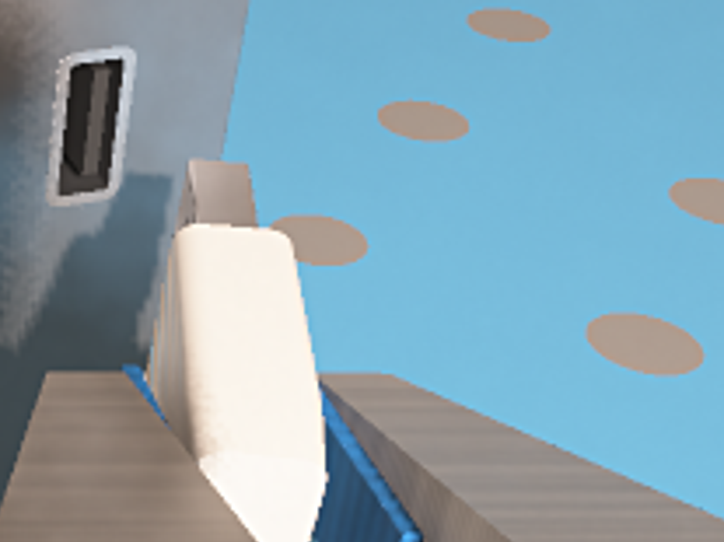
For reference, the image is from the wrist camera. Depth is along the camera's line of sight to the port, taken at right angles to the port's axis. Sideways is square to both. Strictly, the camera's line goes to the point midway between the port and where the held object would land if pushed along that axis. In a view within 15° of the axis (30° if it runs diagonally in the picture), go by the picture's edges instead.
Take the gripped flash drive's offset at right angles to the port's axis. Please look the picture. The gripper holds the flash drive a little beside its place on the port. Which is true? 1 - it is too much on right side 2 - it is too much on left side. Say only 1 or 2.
1
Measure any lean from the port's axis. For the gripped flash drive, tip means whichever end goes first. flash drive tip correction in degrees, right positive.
-18
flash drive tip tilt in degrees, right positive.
18
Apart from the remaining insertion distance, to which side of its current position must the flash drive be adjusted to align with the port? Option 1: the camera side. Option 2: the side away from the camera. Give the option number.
1
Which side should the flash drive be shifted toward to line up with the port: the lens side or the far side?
the lens side
